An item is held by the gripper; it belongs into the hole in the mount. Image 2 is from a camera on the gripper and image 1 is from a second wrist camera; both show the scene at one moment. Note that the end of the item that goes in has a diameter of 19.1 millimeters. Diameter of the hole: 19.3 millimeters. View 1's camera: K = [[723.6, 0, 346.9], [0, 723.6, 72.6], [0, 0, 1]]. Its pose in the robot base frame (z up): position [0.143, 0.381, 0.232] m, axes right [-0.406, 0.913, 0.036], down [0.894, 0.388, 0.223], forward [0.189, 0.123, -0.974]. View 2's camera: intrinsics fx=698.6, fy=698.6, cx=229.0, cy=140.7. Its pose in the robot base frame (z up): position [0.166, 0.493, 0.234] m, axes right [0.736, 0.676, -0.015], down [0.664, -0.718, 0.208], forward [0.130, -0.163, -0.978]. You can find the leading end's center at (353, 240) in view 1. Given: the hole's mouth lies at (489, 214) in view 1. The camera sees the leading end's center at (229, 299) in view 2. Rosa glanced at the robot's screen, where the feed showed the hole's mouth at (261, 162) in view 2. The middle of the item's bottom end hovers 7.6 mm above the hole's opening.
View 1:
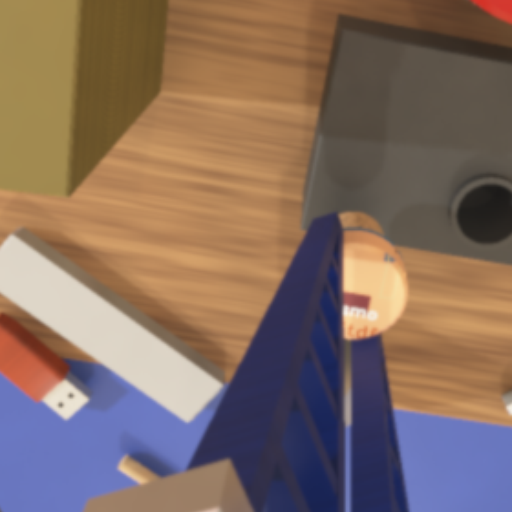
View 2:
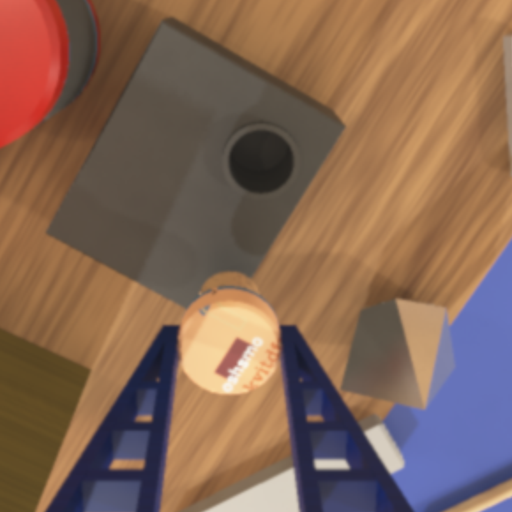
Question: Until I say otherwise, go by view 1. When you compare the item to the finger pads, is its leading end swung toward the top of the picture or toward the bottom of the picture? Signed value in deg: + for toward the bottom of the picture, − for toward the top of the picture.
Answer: 0

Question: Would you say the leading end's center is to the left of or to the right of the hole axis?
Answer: Left

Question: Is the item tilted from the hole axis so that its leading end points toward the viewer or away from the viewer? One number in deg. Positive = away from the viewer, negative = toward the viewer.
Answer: -1

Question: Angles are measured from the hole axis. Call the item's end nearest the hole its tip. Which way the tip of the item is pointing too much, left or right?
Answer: It points too much to the right.
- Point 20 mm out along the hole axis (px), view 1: (505, 245)
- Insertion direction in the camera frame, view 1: [-0.04, -0.22, 0.97]
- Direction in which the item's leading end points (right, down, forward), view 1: [0.00, -0.25, 0.97]
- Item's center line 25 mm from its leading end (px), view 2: (229, 344)
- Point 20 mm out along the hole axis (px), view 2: (263, 179)
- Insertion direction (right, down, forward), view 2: [0.01, -0.21, 0.98]
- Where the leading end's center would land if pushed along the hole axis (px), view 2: (229, 288)
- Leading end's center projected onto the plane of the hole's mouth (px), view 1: (352, 228)
